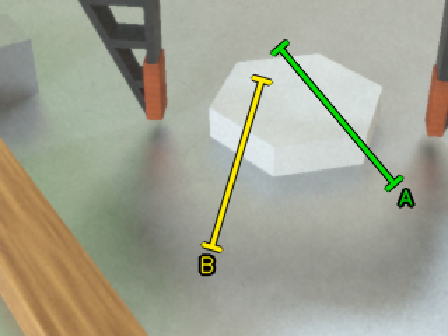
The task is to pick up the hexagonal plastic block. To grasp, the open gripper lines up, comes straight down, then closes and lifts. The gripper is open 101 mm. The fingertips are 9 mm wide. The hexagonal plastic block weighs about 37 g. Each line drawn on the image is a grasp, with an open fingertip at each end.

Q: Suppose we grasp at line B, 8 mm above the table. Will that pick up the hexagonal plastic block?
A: No.
